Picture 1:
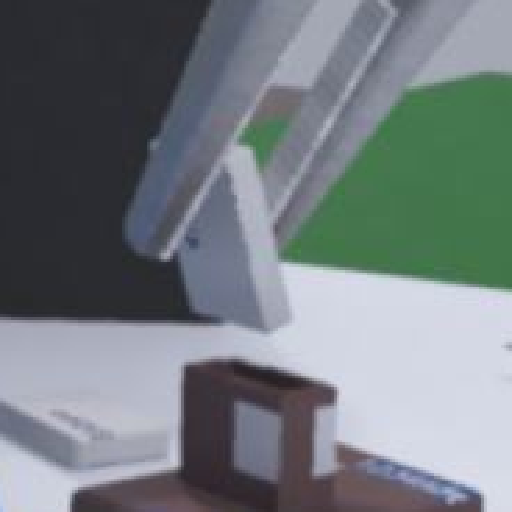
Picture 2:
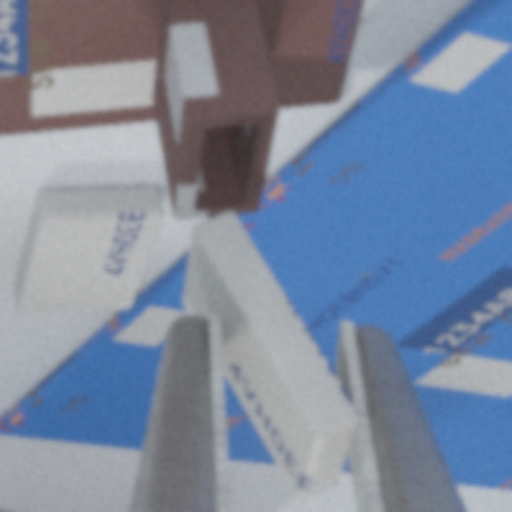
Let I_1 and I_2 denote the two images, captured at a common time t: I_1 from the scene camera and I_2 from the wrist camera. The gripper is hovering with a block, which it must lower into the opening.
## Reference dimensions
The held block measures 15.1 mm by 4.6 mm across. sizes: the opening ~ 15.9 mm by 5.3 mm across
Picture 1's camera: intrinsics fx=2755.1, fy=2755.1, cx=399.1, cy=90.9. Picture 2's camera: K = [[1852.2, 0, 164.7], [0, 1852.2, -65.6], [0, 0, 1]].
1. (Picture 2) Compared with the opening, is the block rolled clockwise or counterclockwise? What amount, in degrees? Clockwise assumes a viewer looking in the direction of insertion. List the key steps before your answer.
Across its leading end, its midline runs from [186, 260] to [221, 245]
Matched to the opening, that would run from [186, 260] to [221, 245]
So it's rolled about 0°
Answer: 0°

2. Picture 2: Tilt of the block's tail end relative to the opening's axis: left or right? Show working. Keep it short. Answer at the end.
Leading end at [204, 253]
20 mm back along its center line: [306, 422]
If it were straight, that would be at [239, 442]
The difference has a component of 69.5 px right
At about 10.67 px/mm, that's 69.5 / 10.67 = 6.5 mm
Its tail end leans asin(6.5 / 20) = 19° that way, so its leading end points left
Answer: Right

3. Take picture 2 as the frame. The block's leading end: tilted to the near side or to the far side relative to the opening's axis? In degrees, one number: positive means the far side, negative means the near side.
-3

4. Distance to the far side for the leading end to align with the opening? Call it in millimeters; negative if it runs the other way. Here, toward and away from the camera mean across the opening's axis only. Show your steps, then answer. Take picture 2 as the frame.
Picture 2: leading end at [204, 253], opening at [225, 169]
Picture 1: leading end at [243, 318], opening at [259, 374]
Let g be the gap along the axis, d the offset away from picture 2's camera, and s the offset to the right in picture 2
s ≈ -3.7 mm
In picture 2 it looks 7.8 mm out along the axis: 0.87 g + 0.5 d + 0.01 s = 7.8
In picture 1 it looks -2.3 mm across the axis (right is positive): -0.77 d - 0.64 s = -2.3
Solving: g = 5.5 mm, d = 6.1 mm
Answer: -6.1

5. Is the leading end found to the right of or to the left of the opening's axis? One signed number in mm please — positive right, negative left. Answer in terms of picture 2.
-3.7

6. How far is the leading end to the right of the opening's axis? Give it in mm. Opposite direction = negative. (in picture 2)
-3.7
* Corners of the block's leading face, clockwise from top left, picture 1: [195, 313], [218, 300], [291, 322], [268, 336]
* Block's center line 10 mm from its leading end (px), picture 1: [225, 247]
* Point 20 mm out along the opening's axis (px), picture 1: [264, 216]
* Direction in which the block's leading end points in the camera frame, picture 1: [0.20, 0.91, 0.36]
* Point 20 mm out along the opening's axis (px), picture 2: [262, 353]
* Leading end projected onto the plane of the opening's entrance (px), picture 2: [195, 205]
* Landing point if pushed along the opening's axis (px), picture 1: [241, 360]

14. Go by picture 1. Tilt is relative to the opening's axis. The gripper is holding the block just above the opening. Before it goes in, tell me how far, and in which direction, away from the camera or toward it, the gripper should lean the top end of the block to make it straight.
13 degrees, away from the camera

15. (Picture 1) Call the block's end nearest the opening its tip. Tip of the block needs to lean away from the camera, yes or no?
No
